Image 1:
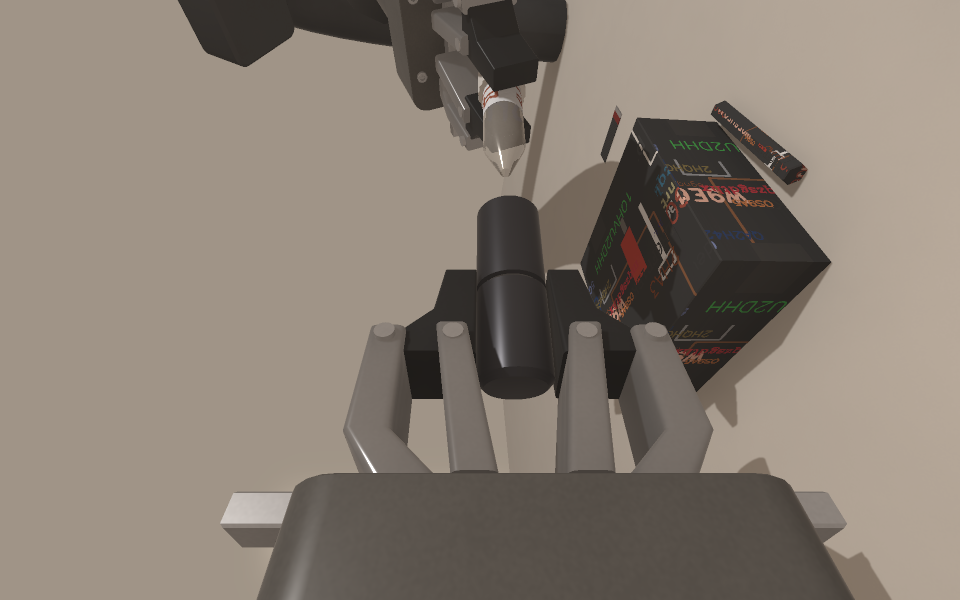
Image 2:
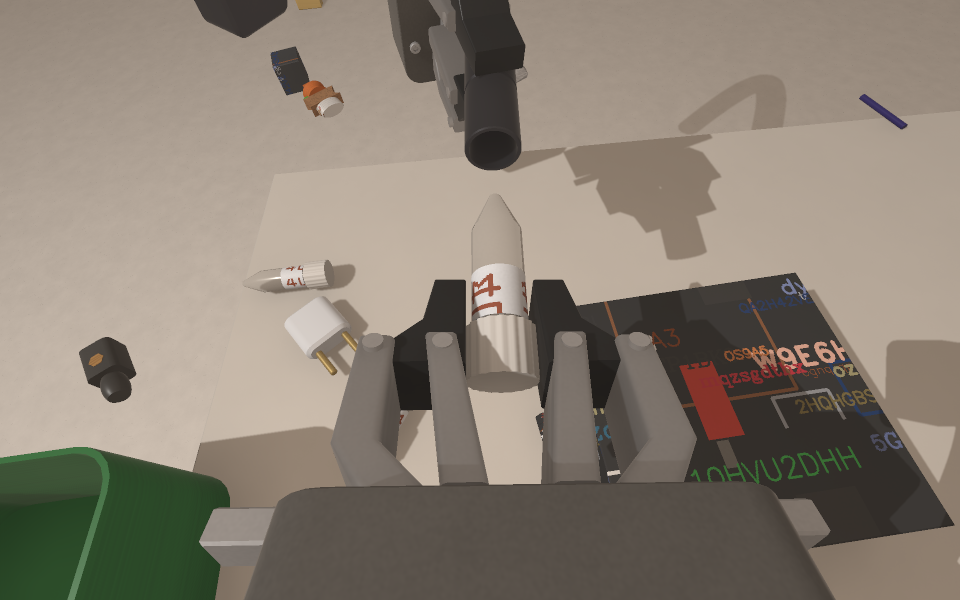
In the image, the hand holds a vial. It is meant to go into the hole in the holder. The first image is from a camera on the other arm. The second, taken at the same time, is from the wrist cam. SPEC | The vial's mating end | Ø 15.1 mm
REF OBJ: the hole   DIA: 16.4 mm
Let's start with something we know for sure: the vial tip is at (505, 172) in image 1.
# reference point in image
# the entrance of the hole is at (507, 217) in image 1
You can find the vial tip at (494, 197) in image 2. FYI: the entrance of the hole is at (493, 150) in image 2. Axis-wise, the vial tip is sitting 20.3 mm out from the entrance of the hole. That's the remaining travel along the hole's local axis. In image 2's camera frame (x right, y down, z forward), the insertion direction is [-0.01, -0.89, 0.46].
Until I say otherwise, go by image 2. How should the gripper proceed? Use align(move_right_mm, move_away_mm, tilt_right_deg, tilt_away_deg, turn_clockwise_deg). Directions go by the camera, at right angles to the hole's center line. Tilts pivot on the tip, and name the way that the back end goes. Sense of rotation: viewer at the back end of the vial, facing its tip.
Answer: align(0.0, 0.0, 0, 0, 0)
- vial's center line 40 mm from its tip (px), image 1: (502, 102)
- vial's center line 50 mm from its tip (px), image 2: (500, 346)
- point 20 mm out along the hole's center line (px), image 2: (494, 196)
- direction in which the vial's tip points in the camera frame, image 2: [-0.01, -0.89, 0.46]
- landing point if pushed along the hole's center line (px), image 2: (493, 150)
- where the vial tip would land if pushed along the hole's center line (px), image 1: (507, 217)
